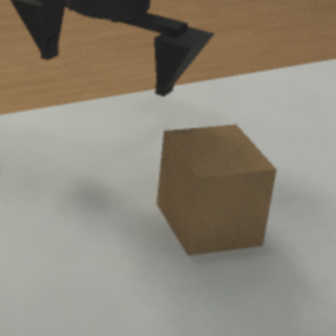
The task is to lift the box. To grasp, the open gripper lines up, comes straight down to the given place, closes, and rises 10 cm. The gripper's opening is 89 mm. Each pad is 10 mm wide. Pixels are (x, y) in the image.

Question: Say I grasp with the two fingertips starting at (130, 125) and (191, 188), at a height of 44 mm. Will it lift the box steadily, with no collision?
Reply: No
